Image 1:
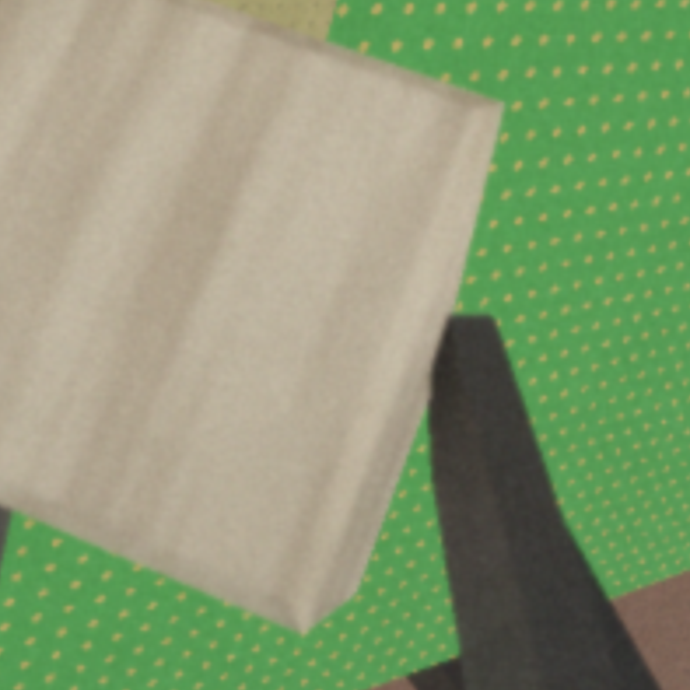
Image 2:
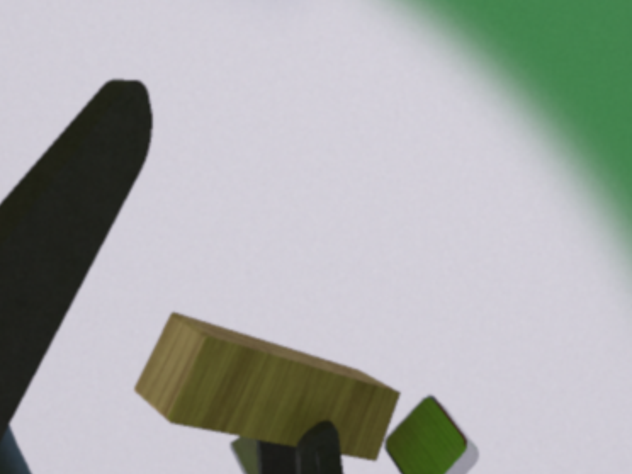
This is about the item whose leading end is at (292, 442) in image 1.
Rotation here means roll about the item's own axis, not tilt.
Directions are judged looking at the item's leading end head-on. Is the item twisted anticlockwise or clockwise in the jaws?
Anticlockwise

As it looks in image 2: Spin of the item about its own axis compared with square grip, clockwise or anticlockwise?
Anticlockwise

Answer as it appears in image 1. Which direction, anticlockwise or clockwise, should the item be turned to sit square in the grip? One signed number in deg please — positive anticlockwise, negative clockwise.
21
